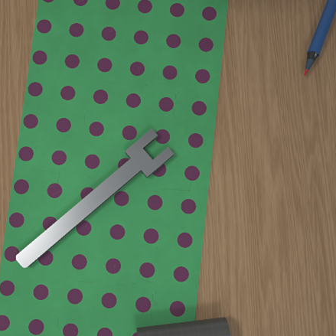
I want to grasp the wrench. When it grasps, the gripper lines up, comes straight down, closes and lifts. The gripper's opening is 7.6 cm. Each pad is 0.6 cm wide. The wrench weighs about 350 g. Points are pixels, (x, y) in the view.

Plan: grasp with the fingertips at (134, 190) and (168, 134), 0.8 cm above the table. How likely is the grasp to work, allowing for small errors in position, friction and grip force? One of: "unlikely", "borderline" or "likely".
borderline
